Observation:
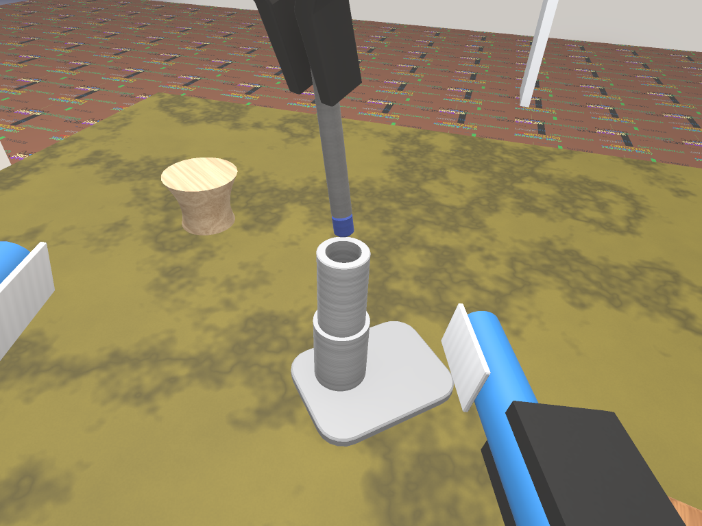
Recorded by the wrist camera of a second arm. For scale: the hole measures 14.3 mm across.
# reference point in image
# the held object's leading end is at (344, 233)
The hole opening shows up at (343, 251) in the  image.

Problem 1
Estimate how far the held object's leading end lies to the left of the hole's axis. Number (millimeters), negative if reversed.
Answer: 0
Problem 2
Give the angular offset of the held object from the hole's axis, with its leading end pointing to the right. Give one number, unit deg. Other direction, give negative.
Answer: 8
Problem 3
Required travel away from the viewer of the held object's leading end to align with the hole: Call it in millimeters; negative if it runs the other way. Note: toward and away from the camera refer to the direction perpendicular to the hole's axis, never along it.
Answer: -10
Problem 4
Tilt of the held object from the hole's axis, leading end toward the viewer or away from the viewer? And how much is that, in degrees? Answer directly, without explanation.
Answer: 5° toward
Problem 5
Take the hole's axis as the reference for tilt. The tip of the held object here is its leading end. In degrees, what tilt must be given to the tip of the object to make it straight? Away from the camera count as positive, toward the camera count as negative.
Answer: +5°
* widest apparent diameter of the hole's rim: 37 px
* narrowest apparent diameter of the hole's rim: 22 px
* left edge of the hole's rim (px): (325, 251)
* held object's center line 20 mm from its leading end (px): (338, 187)
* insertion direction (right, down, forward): [-0.03, 0.78, 0.62]
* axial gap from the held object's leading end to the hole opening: 2 mm
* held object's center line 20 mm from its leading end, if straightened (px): (345, 189)
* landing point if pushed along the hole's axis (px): (344, 237)
